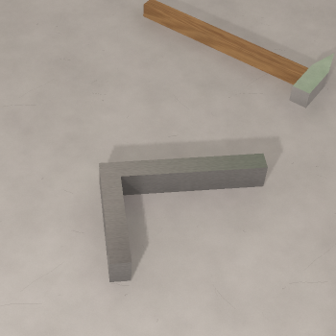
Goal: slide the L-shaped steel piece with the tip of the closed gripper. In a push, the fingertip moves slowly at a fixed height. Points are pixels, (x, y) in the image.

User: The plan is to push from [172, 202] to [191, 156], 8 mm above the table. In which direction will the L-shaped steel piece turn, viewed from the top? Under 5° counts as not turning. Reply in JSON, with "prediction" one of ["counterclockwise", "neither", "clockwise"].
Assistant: {"prediction": "counterclockwise"}

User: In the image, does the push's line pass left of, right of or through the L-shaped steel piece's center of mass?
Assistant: Right of it

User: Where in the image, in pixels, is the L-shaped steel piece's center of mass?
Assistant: [157, 194]

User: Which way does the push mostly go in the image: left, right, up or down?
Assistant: up
